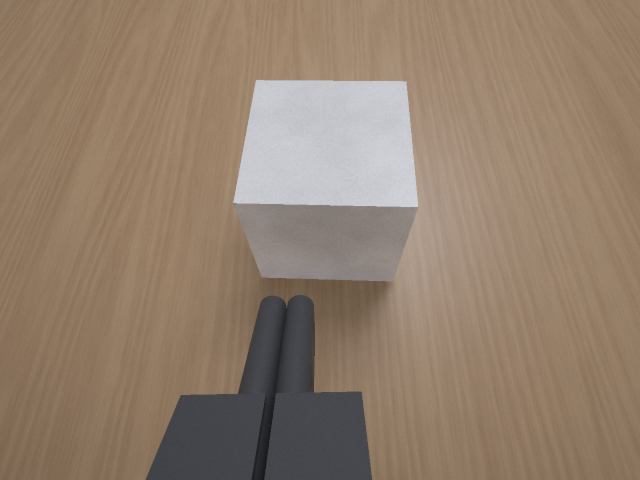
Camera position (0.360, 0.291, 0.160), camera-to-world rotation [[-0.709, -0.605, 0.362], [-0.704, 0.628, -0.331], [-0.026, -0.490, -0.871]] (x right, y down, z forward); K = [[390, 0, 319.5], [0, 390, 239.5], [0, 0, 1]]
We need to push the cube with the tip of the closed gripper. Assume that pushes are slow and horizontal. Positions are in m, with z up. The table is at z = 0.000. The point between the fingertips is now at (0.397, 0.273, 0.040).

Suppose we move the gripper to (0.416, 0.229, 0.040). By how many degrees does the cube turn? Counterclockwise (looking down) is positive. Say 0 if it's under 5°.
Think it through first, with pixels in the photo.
The push goes from (288, 317) to (340, 201).
In the photo, it goes mostly up.
The center of mass is at (328, 186). Projected to the push's height, it's at (328, 169).
The push's line passes right of the center of mass.
Pushing up, right of the center of mass, turns it counterclockwise.
Answer: 8

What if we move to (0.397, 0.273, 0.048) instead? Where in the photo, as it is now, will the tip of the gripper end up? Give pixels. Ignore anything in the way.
(285, 309)

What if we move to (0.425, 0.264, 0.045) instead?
(250, 238)

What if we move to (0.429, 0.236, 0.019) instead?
(306, 222)

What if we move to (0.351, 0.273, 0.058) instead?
(412, 425)

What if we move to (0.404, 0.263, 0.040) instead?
(295, 281)
